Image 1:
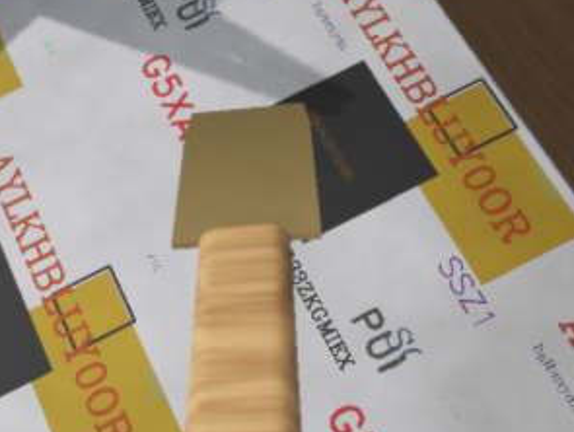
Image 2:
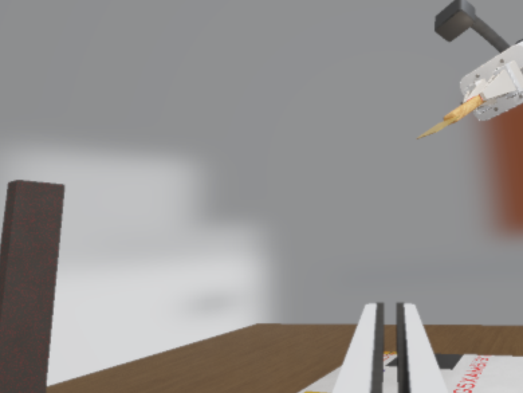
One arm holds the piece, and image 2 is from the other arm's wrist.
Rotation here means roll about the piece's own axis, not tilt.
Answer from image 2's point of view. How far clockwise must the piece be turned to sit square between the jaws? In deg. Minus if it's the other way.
-6

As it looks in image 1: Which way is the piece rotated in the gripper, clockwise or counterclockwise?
counterclockwise

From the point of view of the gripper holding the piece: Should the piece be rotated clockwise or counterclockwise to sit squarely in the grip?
clockwise
